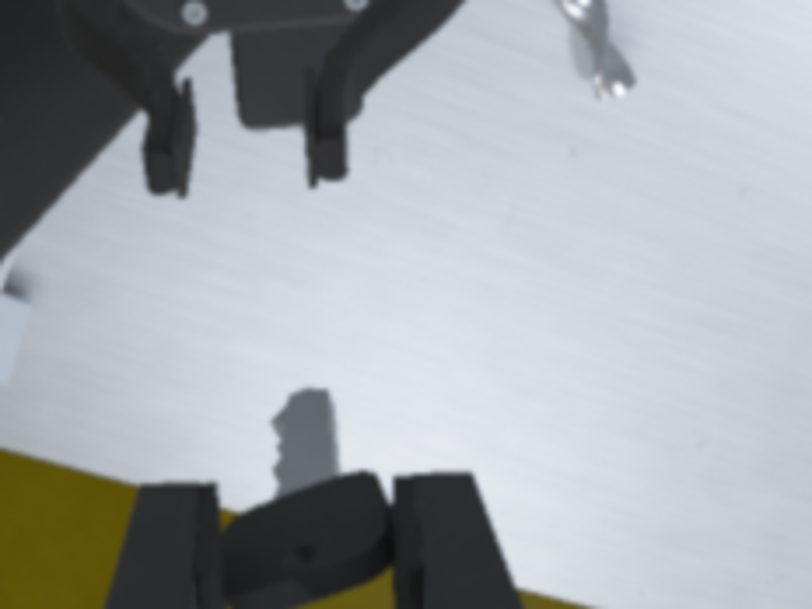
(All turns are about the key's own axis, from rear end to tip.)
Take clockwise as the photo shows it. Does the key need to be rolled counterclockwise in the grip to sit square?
no
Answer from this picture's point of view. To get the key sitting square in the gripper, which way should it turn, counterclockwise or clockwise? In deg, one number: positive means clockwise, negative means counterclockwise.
20
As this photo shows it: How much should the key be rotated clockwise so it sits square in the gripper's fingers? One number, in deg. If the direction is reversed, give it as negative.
20
